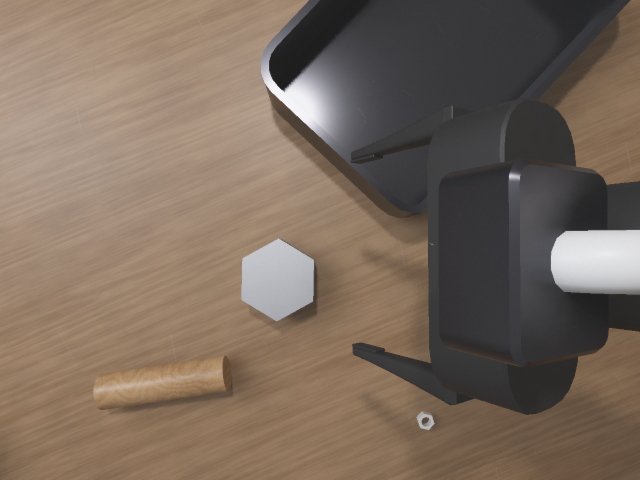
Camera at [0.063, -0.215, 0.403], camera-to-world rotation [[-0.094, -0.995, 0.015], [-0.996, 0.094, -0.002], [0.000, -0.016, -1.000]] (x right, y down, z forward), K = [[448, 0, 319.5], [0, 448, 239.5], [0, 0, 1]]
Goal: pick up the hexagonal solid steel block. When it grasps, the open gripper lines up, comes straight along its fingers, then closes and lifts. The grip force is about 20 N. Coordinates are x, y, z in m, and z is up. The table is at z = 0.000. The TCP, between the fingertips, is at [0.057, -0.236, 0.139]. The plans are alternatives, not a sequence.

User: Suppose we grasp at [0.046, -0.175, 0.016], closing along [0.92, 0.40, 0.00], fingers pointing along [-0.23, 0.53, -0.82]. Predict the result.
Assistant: It's held firmly, and lifts cleanly.

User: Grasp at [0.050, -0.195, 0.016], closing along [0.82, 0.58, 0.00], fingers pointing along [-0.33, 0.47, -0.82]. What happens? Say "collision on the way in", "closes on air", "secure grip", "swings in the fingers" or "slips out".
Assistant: slips out

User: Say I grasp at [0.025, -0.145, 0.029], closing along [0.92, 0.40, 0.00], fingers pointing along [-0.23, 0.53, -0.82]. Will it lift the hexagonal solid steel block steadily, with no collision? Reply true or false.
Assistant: false
